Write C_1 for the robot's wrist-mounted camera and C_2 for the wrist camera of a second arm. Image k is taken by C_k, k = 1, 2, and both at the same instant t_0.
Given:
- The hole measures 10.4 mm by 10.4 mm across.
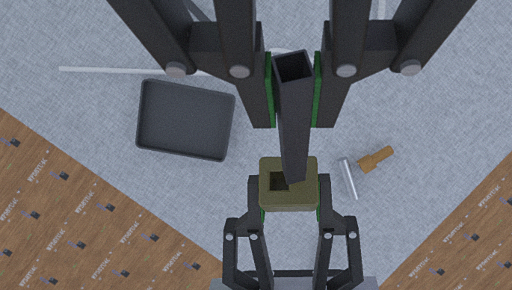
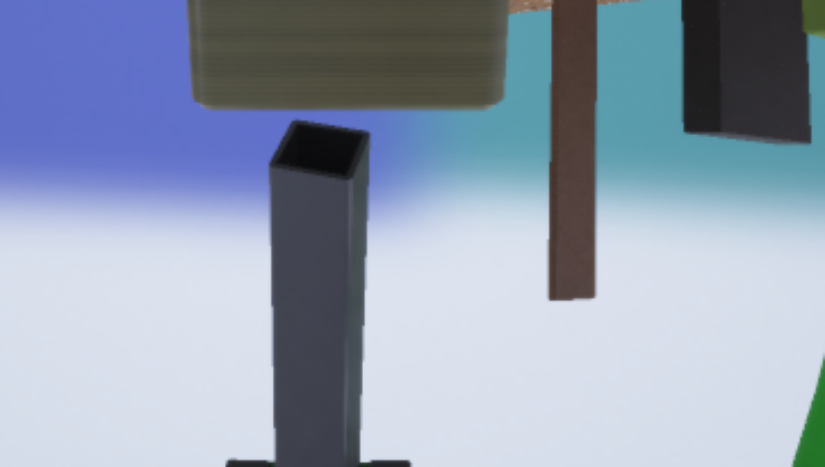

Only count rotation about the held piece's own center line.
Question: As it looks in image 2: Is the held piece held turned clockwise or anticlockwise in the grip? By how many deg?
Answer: 15° clockwise

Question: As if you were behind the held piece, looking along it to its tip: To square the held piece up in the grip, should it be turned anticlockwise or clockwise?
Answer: clockwise

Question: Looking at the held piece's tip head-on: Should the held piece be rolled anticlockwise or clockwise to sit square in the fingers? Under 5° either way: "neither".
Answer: anticlockwise

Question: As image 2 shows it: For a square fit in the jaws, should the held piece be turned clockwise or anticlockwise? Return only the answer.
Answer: anticlockwise
